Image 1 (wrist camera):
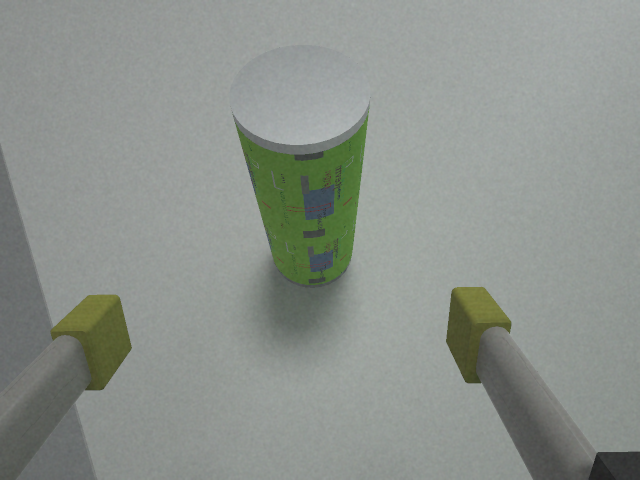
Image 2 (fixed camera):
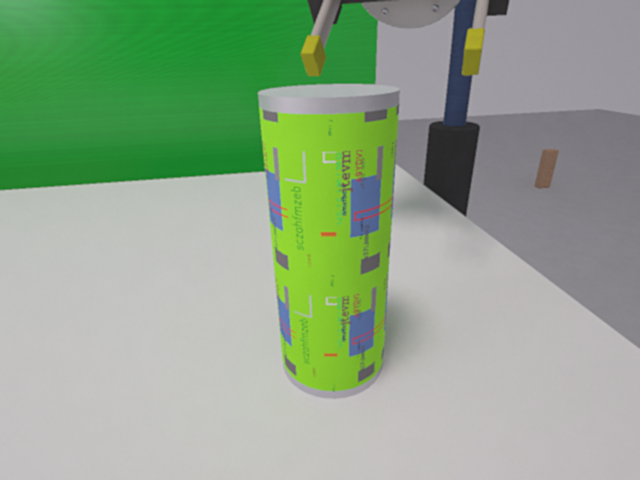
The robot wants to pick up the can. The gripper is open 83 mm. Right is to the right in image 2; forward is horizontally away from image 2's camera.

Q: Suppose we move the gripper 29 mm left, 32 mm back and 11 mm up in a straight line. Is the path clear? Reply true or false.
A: true
